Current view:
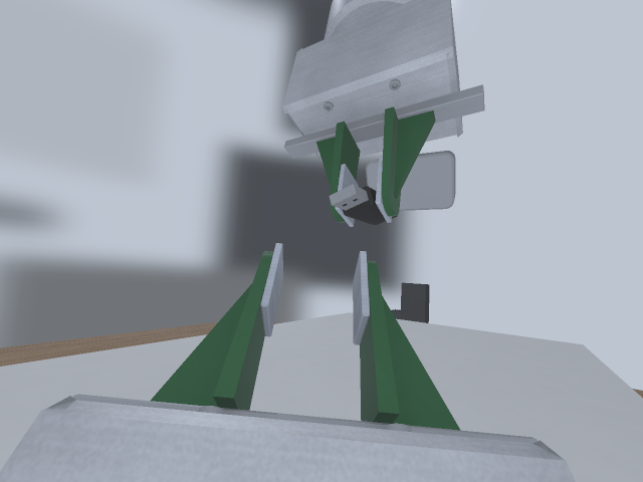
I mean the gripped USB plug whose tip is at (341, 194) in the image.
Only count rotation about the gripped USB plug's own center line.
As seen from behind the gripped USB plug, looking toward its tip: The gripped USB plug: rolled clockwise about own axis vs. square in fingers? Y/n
Yes

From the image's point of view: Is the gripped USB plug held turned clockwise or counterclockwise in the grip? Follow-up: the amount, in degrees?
Counterclockwise, 14°

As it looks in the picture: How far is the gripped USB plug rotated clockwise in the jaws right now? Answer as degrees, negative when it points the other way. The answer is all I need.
-14
